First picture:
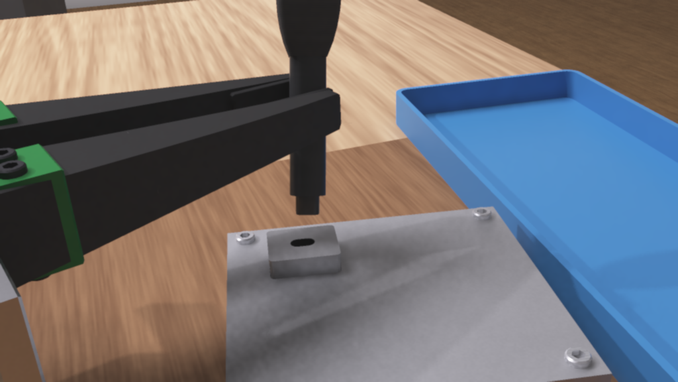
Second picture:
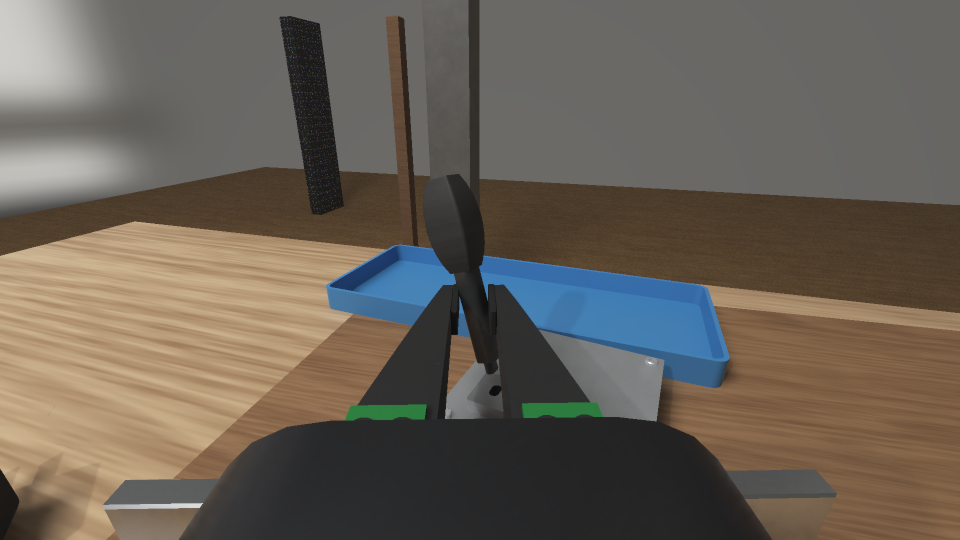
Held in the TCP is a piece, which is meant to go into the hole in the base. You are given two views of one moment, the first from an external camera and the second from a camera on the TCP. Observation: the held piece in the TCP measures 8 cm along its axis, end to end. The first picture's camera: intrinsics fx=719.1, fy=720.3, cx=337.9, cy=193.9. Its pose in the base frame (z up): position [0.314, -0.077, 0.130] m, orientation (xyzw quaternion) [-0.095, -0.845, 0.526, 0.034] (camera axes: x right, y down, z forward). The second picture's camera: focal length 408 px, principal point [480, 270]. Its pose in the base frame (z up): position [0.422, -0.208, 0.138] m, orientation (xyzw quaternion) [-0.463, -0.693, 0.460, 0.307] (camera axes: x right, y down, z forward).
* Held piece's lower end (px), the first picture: [307, 214]
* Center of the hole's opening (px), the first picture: [302, 242]
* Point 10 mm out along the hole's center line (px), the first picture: [300, 211]
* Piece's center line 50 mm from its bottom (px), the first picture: [307, 34]
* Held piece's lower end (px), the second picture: [492, 370]
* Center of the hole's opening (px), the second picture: [495, 390]
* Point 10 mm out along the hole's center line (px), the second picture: [495, 370]
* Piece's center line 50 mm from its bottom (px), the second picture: [462, 254]
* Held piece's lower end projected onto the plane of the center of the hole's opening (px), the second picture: [492, 385]
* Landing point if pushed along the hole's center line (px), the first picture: [309, 237]

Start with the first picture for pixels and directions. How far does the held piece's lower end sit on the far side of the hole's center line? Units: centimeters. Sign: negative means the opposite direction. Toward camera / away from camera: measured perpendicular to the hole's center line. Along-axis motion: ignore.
0.26

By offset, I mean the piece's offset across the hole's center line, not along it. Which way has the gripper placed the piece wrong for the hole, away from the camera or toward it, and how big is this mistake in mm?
Away from the camera, 2.6 mm.

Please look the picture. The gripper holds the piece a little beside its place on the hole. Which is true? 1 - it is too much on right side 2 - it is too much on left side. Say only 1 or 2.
1

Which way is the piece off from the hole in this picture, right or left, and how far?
Right, 2.0 mm

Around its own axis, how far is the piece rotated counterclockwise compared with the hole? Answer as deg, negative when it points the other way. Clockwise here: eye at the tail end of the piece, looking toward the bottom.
-1

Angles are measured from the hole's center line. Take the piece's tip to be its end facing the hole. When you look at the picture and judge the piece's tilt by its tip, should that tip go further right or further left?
The tip should go further right.

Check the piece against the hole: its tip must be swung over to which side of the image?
Right

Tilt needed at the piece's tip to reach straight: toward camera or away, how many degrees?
Away, 18°

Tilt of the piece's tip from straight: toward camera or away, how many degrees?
Toward, 18°

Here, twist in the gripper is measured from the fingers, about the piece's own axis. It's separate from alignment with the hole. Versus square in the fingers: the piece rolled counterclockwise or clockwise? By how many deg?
Clockwise, 29°

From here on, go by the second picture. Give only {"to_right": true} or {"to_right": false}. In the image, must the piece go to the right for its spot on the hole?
{"to_right": true}

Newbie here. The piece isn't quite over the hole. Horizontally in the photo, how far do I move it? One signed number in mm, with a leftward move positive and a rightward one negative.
-1.4 mm
